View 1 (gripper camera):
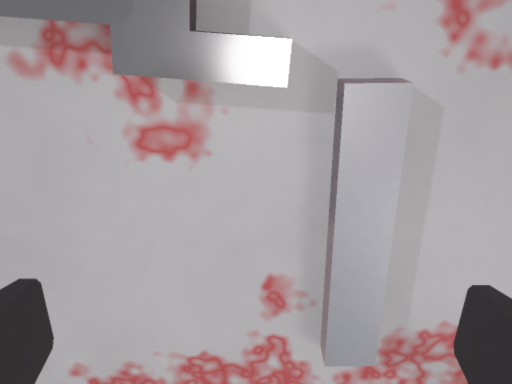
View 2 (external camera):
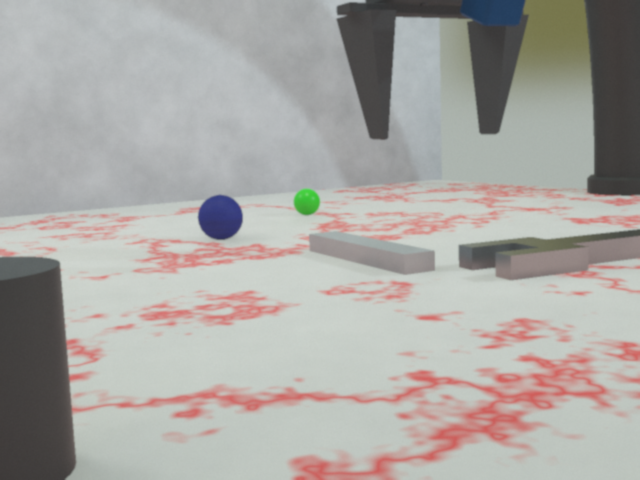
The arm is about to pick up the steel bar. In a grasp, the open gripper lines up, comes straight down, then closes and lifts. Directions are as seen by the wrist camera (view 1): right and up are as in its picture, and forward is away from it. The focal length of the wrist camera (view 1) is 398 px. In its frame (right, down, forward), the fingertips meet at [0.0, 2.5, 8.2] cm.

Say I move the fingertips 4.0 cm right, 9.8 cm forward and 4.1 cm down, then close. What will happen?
It's held firmly, and lifts cleanly.
